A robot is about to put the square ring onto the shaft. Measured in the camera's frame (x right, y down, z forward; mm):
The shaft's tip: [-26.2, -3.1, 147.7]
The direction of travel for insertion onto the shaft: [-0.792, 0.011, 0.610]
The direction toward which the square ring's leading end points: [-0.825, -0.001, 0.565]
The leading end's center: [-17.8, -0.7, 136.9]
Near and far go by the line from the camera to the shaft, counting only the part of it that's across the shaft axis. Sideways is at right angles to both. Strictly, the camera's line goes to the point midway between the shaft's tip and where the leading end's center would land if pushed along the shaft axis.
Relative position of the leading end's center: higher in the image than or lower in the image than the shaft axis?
lower

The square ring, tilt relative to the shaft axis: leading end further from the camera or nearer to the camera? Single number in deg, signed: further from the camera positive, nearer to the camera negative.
-3

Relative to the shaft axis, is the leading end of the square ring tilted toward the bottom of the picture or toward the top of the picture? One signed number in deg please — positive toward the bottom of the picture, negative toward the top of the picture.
-1

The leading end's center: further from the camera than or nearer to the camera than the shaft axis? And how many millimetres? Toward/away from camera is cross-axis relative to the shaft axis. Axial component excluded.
nearer, 3.5 mm
